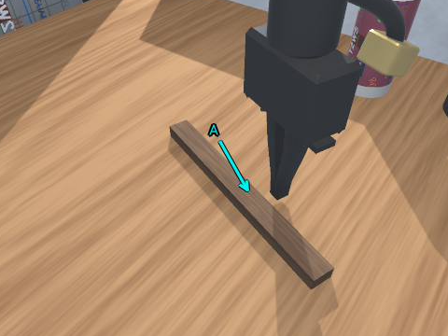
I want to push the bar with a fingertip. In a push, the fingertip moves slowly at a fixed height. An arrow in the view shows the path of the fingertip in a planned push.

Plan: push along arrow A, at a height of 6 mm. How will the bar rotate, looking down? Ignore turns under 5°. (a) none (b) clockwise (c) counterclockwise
a
